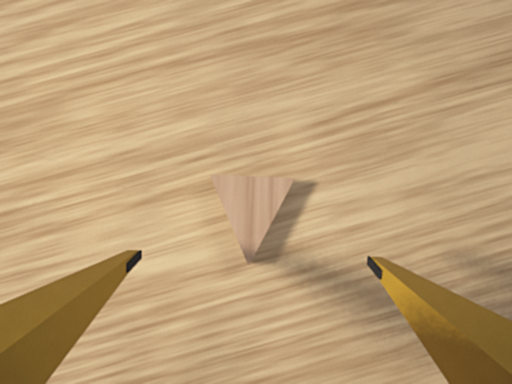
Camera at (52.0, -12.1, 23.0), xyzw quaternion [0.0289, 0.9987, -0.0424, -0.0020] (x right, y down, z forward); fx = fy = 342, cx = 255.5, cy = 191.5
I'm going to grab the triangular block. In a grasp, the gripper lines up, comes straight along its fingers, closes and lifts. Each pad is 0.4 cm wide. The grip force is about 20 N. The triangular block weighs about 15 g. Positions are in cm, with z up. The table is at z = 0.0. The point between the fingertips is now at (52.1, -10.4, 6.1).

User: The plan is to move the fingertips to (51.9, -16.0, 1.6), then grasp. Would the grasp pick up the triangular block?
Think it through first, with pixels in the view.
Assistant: Open fingertips: (166, 157) and (338, 161)
Their height above the table: 1.6 cm
Way in: clear.
Between the pads: nothing. They close 0.8 cm to the side of it.
Answer: No

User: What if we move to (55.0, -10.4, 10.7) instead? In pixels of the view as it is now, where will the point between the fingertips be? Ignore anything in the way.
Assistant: (170, 275)

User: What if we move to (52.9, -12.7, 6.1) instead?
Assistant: (235, 209)
